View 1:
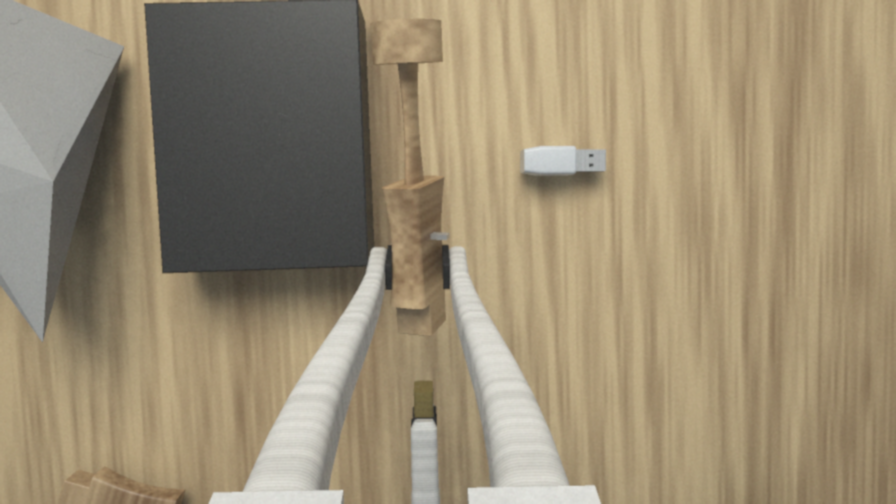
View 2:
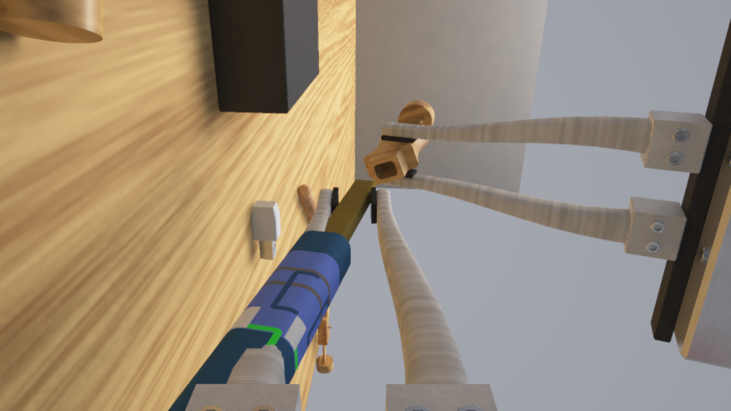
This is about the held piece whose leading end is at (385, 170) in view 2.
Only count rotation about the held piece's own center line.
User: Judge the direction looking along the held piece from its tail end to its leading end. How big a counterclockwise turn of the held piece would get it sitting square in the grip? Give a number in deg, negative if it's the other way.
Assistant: 21
